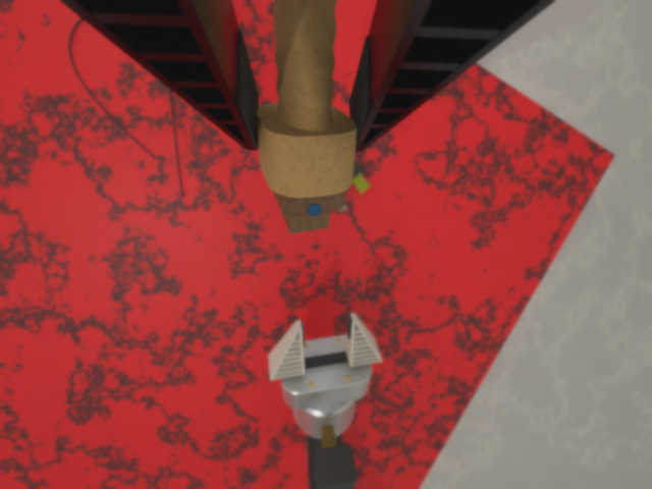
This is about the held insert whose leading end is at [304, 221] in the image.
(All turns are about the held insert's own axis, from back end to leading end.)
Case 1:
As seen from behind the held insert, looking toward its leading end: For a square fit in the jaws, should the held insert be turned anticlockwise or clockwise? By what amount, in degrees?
Clockwise, 15.2°
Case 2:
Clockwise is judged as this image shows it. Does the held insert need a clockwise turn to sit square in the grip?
Yes
